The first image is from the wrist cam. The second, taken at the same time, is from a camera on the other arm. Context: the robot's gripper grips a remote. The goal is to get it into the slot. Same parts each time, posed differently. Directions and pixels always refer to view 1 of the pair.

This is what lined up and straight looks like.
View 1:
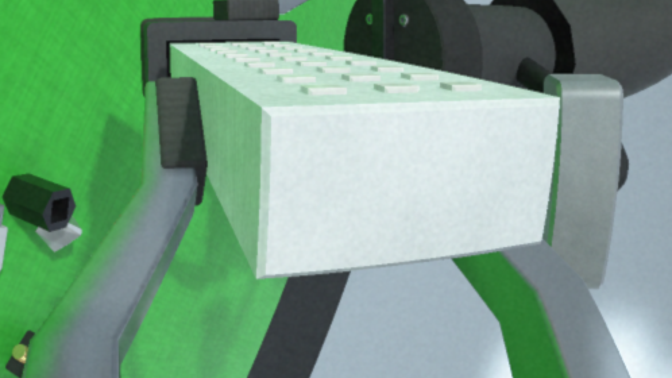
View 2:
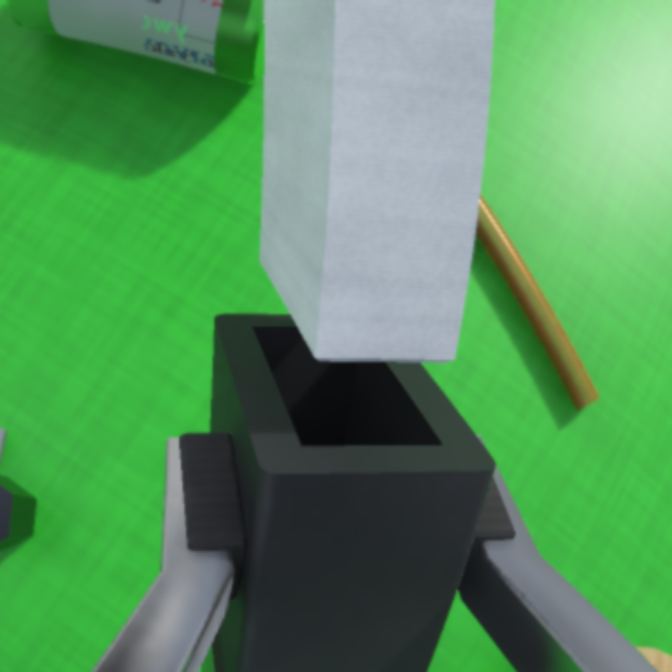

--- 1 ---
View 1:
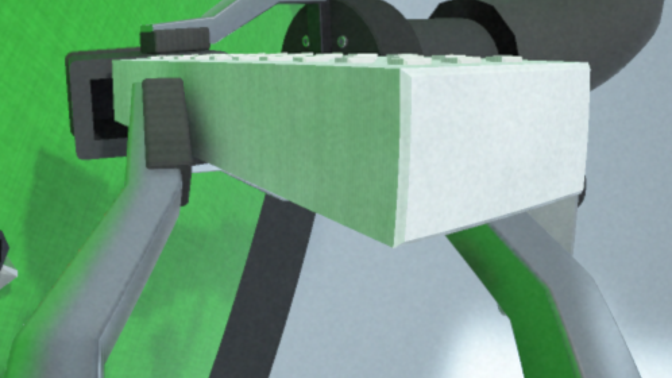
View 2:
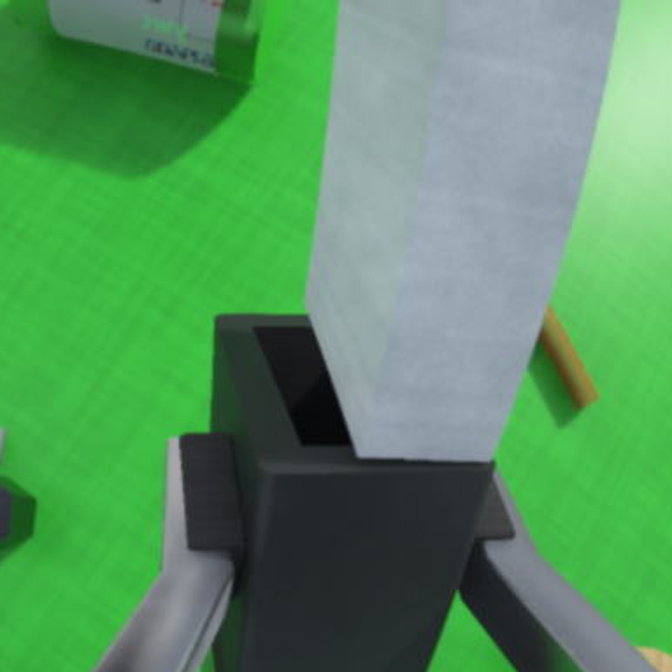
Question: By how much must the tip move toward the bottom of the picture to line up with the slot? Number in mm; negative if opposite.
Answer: +6.6
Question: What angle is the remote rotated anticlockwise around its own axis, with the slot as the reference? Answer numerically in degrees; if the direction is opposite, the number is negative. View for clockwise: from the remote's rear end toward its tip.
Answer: -2
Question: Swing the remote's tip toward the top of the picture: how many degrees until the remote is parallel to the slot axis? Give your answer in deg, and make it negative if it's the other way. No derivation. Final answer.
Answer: +2
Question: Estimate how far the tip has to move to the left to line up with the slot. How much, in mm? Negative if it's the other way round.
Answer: +5.7
